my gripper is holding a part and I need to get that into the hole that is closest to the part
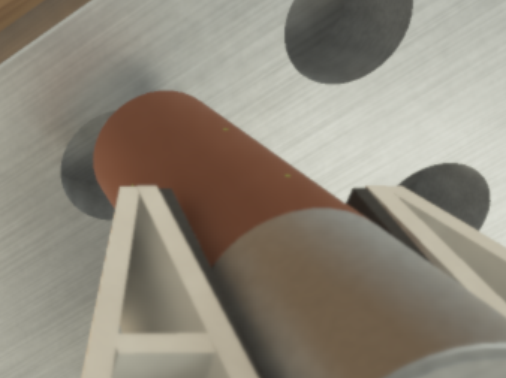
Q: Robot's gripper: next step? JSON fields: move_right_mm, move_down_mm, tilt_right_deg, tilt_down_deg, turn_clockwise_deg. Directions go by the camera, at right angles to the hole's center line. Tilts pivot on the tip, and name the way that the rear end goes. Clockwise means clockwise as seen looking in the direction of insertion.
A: {"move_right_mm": -2.0, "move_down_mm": 5.7, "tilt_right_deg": 1, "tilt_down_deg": 0, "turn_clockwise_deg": 0}
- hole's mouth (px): (118, 166)
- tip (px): (156, 152)
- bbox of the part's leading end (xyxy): [93, 89, 219, 210]
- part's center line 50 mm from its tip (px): (335, 340)
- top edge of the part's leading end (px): (165, 89)
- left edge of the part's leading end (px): (93, 152)
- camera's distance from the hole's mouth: 12.3 cm
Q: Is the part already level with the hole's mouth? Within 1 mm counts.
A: no
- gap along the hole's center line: 10.2 mm
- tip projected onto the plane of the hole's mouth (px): (135, 132)
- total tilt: 1°
